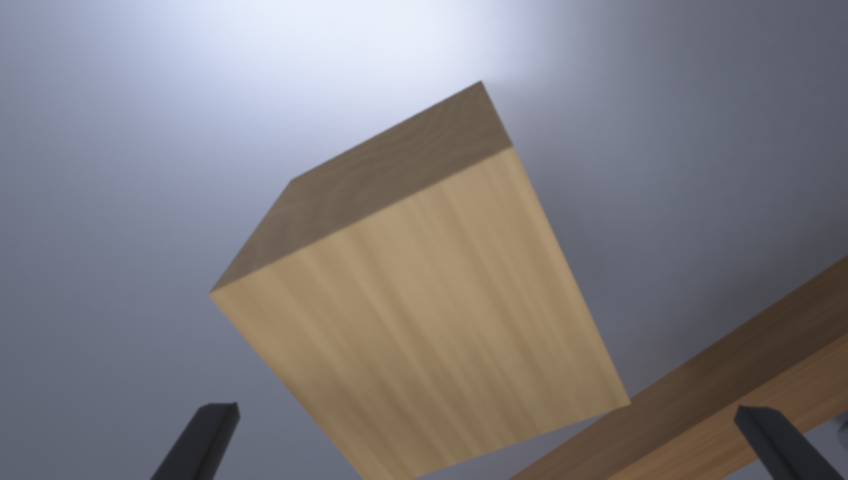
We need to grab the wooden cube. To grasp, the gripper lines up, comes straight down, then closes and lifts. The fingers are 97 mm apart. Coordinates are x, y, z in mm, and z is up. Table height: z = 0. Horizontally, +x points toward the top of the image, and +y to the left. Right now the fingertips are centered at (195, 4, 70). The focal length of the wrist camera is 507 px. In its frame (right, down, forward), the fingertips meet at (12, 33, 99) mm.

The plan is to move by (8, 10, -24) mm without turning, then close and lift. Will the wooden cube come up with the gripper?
Yes
